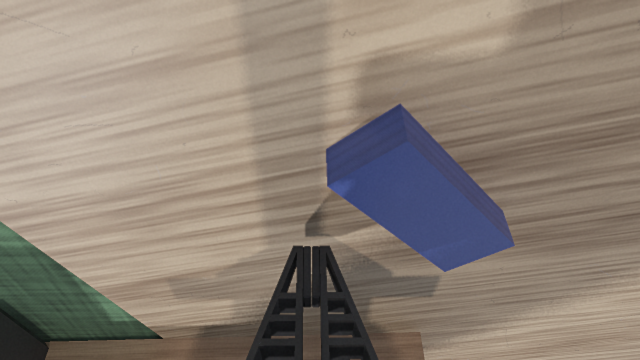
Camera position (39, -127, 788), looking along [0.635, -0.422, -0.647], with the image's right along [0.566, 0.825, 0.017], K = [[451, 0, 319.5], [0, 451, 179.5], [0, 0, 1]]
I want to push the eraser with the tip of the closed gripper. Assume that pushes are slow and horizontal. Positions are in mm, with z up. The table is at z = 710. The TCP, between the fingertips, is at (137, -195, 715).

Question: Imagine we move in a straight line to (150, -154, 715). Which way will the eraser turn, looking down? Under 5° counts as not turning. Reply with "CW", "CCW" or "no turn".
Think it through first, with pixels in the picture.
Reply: The push goes from (311, 251) to (458, 225).
In the picture, it goes mostly right.
The center of mass is at (425, 200).
The push's line passes below the center of mass.
Pushing right, below the center of mass, turns it counterclockwise.
Answer: CCW

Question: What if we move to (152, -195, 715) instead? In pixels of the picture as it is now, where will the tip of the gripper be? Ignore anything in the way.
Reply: (339, 272)

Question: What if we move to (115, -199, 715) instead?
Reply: (255, 223)

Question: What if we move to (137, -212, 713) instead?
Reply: (269, 260)

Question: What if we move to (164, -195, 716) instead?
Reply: (358, 288)

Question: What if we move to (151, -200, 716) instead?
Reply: (325, 275)

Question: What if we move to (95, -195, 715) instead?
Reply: (214, 180)
